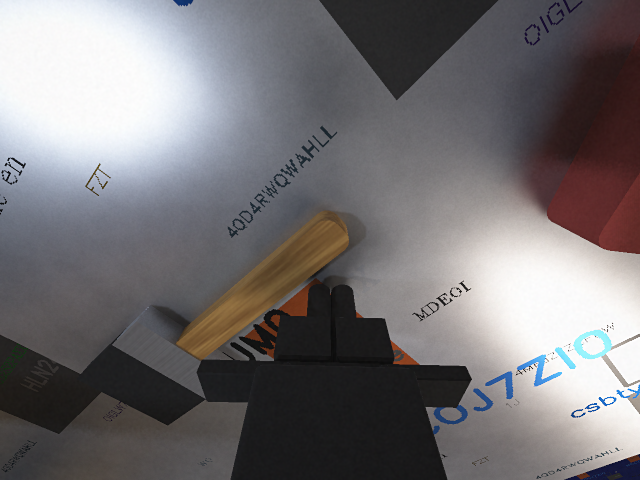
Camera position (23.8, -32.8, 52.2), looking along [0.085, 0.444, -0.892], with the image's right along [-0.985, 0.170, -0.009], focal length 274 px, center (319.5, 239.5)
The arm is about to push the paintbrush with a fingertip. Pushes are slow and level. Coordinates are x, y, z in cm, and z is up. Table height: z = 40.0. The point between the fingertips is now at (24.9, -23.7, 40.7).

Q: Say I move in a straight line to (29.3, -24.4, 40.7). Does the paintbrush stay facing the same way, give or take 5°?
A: No.

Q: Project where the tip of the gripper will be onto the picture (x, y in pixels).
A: (245, 297)

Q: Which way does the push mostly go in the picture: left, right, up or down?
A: left

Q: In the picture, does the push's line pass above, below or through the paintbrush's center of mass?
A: Above it
